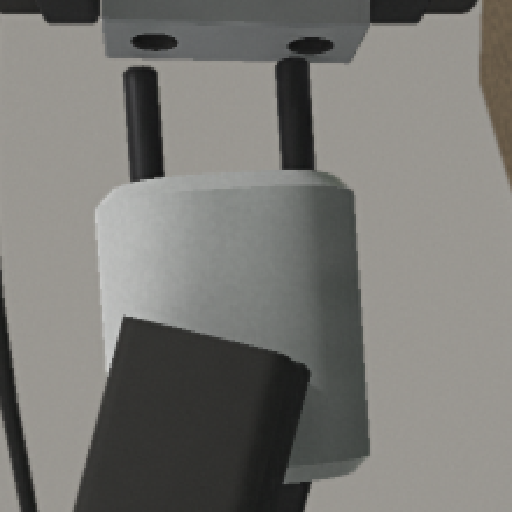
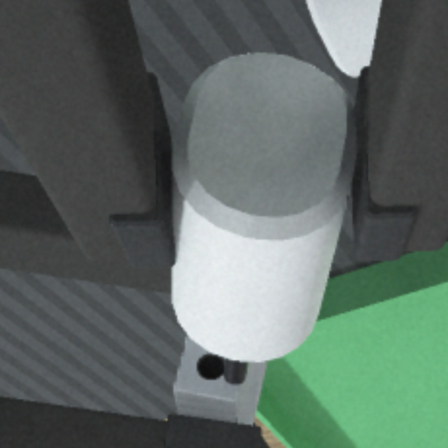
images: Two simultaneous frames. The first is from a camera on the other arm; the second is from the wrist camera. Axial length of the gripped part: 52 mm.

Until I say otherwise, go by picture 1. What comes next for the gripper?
Swing the gripped part's tail end 3.6 degrees to the left and 5.3 degrees toward the viewer, pivoting on its tip. Turn it 2.1 degrees clockwise, as seen from its tail end. Shift the gripped part 2.1 mm to the right and 4.5 mm toward the viewer. Then push it straight in.
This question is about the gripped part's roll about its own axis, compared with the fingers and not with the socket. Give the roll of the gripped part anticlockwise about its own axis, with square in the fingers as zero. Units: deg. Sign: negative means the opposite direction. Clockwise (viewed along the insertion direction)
-11.4
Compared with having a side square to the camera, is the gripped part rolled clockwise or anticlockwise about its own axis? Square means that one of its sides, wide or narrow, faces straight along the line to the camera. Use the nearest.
Clockwise
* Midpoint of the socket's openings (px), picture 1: (233, 44)
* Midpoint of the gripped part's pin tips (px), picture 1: (215, 65)
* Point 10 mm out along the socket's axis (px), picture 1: (233, 125)
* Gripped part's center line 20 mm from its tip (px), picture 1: (226, 225)
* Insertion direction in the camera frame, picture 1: [0.00, -1.00, 0.06]
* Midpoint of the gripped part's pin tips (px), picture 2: (243, 333)
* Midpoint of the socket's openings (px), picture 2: (222, 322)
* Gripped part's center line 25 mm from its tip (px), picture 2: (253, 251)
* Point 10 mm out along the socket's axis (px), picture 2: (219, 294)
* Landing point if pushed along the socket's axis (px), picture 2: (243, 335)
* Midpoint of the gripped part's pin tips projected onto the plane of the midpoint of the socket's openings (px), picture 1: (215, 57)
